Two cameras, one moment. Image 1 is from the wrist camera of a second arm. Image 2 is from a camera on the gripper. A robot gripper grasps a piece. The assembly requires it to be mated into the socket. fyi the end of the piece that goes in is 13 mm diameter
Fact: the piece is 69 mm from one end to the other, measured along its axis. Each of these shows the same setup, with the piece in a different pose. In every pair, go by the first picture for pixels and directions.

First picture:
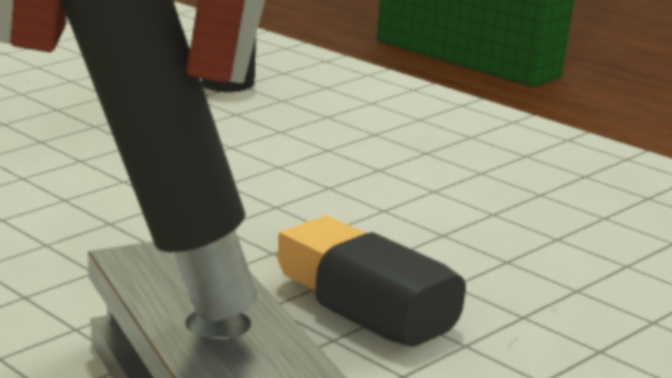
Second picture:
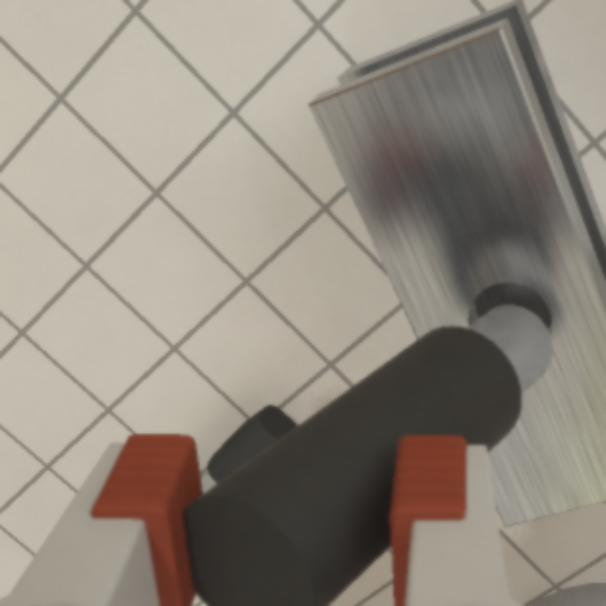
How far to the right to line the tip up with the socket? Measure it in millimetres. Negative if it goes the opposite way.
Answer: -2

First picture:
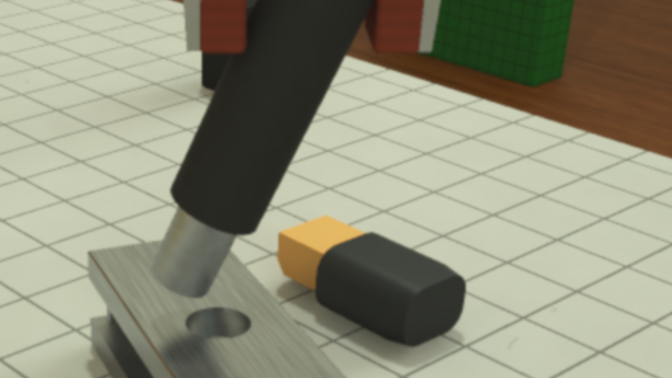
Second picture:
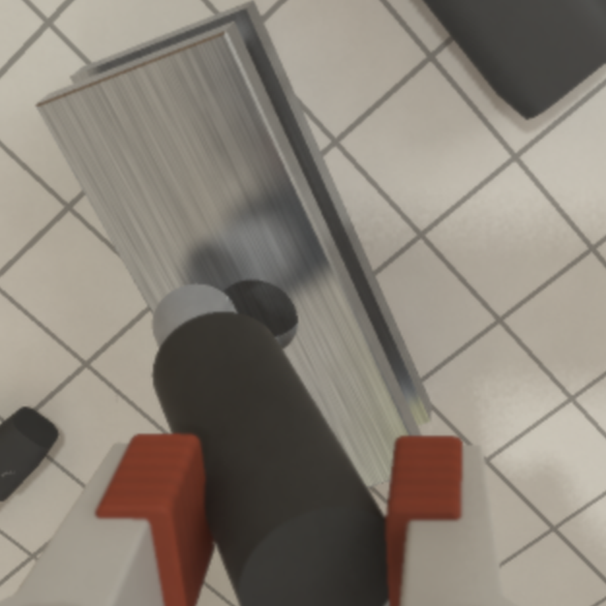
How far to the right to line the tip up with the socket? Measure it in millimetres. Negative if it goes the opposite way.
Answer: 8

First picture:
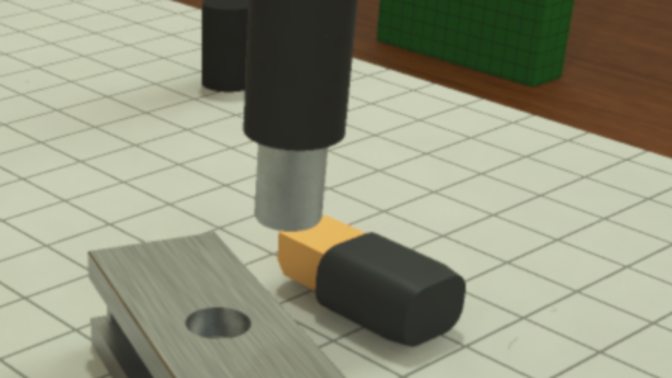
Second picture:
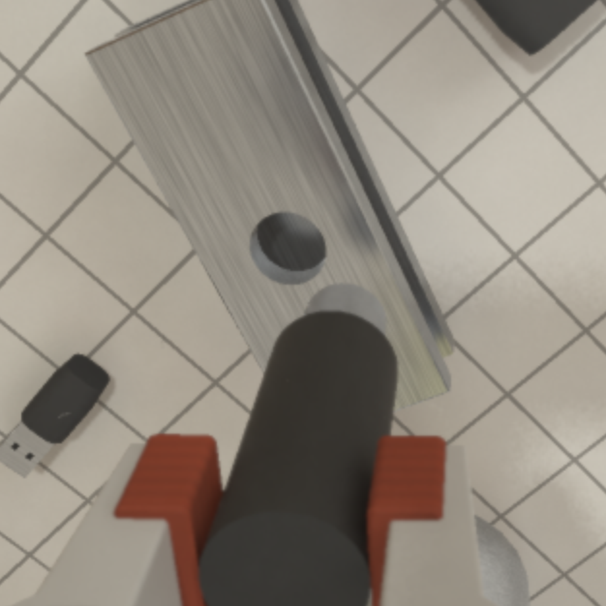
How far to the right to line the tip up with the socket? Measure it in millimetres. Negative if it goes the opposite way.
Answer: -13

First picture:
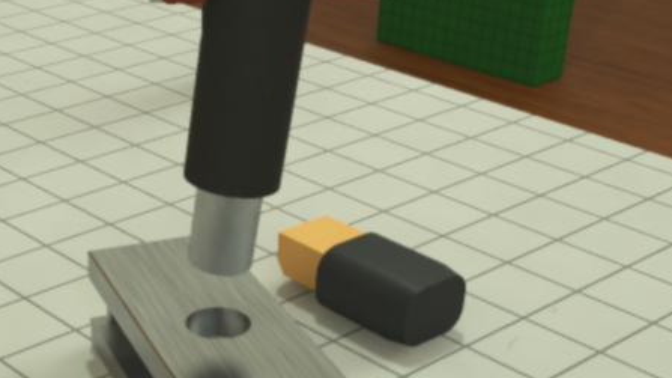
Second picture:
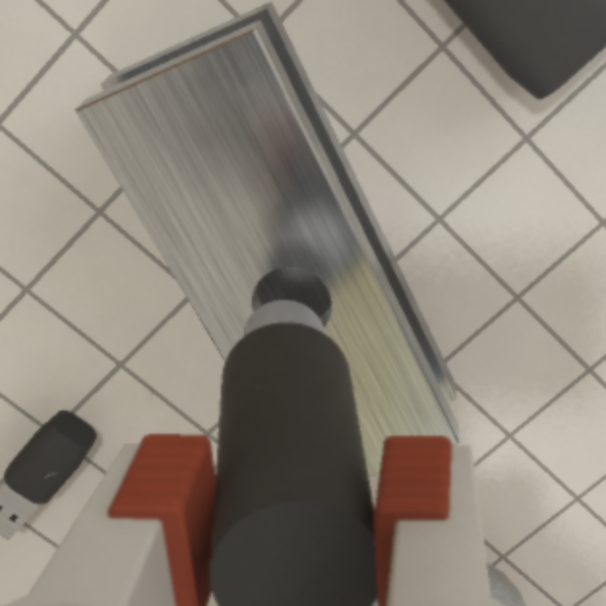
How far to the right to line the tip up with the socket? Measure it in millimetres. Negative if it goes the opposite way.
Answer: 0

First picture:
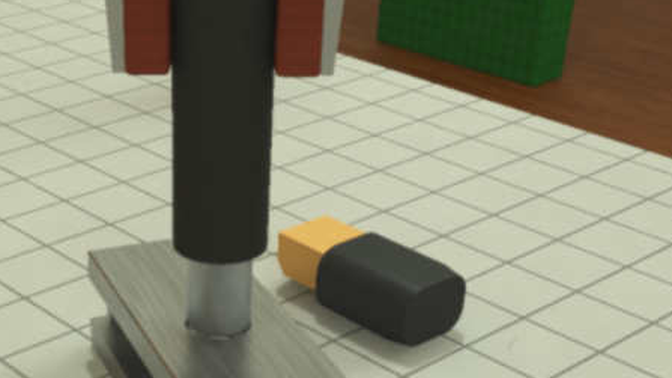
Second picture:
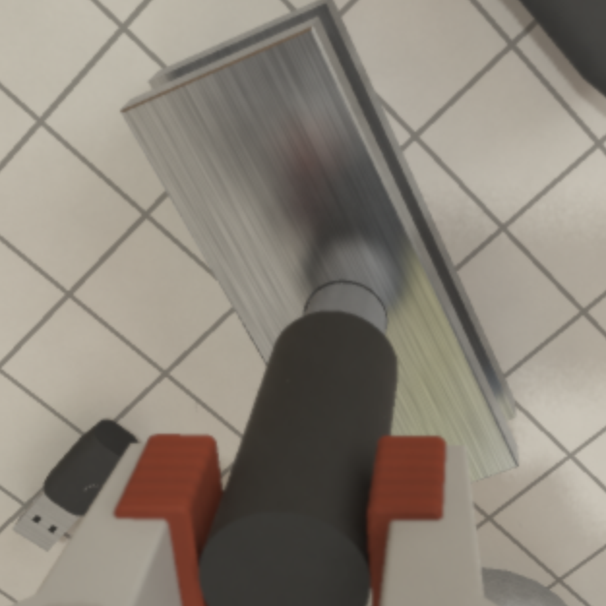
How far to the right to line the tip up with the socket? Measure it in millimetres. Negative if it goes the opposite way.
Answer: 0
